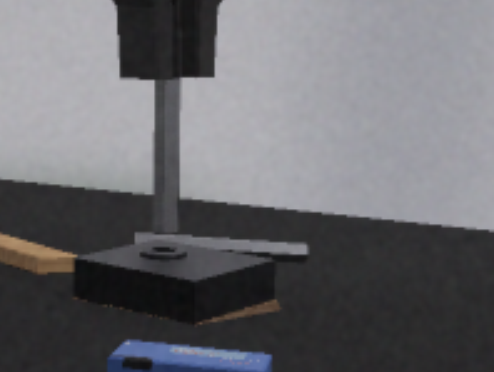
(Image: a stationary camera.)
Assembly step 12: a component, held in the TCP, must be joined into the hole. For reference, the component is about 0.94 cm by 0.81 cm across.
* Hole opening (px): (163, 249)
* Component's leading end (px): (165, 232)
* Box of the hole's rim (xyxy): [150, 247, 176, 252]
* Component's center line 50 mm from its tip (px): (167, 85)
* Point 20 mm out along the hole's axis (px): (164, 192)
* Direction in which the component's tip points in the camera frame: [-0.02, 0.97, 0.24]
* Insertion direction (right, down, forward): [-0.02, 0.97, 0.24]
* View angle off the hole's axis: 79 degrees
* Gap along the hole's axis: 6.2 mm
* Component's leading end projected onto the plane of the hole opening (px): (165, 250)
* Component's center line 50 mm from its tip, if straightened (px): (167, 85)
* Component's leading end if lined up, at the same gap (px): (163, 232)

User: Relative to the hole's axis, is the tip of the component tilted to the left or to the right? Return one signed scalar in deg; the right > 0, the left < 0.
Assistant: 0

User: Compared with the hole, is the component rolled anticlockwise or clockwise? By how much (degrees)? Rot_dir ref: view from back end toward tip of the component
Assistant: Can't tell exactly from this view: probably between 5 degrees clockwise and 38 degrees anticlockwise. I'd look again from closer, or from another side.

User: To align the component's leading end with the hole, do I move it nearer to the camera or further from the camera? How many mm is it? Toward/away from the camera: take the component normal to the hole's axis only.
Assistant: Can't tell exactly from this view: somewhere between 15.0 mm nearer and 3.0 mm further. I'd look again from closer, or from another side.
